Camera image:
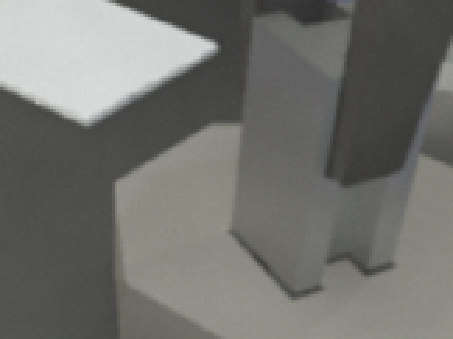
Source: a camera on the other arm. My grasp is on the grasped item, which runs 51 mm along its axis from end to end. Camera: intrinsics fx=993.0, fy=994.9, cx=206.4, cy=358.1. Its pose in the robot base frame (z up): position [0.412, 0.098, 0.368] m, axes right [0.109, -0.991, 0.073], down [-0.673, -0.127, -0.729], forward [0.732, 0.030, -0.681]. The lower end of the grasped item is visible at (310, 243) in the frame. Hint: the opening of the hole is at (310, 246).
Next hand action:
It's lined up and straight, so push it straight in.

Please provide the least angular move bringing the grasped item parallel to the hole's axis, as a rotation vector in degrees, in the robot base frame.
[0, 0, 0]

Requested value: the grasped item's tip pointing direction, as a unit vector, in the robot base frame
[0.00, 0.00, -1.00]

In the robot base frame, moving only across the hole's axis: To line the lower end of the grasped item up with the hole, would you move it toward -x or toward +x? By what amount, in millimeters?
0 mm

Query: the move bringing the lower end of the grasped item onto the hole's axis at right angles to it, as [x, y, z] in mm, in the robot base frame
[0.0, 0.0, 0.0]
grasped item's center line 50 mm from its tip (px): (347, 40)
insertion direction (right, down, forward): [-0.07, 0.73, 0.68]
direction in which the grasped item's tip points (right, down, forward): [-0.07, 0.73, 0.68]
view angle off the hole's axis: 54 degrees
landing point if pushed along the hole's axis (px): (310, 246)
